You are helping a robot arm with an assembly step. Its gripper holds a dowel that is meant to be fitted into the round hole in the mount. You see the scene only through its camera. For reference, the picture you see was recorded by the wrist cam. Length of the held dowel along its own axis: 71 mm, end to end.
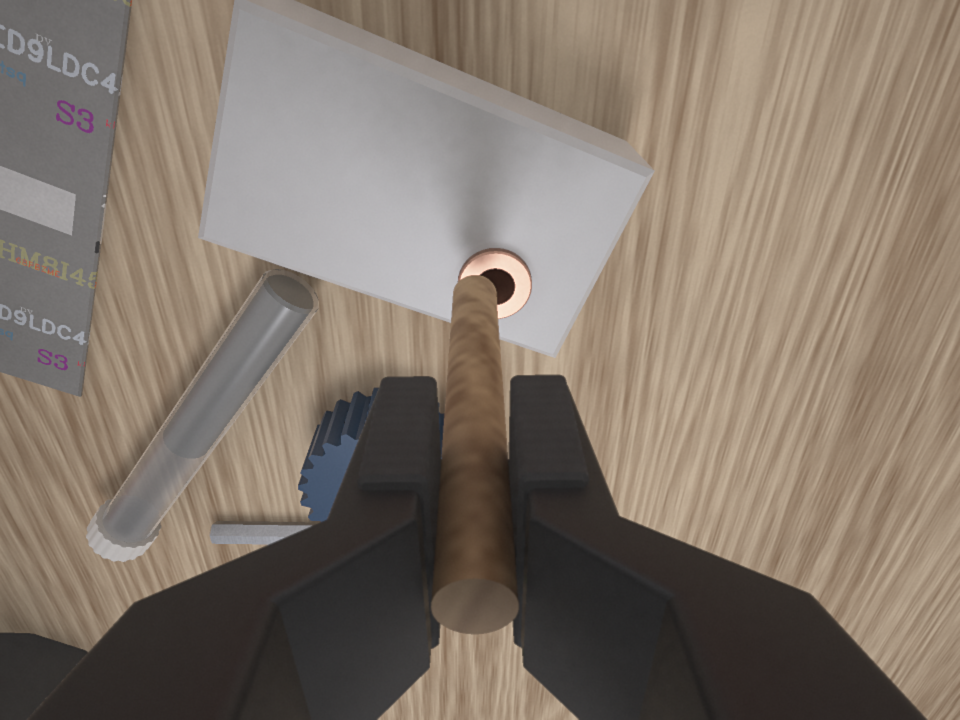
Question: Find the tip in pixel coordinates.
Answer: (474, 295)
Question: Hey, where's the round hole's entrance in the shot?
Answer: (494, 287)
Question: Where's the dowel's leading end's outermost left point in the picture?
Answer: (452, 295)
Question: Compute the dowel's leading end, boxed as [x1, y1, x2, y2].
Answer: [452, 274, 496, 314]
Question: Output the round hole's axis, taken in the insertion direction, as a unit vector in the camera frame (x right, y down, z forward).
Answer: [-0.01, -0.53, 0.85]
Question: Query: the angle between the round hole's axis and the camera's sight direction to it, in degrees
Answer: 25.0 degrees
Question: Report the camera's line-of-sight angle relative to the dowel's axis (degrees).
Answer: 25.7 degrees
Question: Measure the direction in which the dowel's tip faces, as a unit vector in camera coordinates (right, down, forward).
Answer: [-0.01, -0.53, 0.85]
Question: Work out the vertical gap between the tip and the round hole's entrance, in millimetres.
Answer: 11 mm
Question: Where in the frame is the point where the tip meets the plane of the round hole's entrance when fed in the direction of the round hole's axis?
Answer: (474, 271)
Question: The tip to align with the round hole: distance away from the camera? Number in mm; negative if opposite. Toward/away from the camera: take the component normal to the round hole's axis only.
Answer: 4
